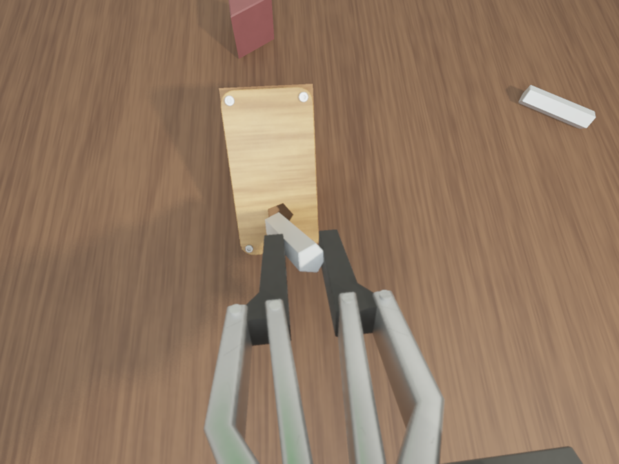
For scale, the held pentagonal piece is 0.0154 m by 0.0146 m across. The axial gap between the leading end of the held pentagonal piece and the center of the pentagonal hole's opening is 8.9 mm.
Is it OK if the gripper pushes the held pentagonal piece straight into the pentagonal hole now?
No. Swing the held pentagonal piece's tail end 17.8° left and 2.4° farther from the camera, pivoting on its tip. Move the held pentagonal piece 3 mm right and 3 mm closer to the camera. Then slide it straight in.
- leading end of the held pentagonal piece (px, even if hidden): (275, 224)
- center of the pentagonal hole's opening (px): (279, 215)
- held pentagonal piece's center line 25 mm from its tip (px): (289, 237)
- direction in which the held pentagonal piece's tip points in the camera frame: [-0.40, -0.32, 0.86]
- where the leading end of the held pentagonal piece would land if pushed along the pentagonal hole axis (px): (275, 219)
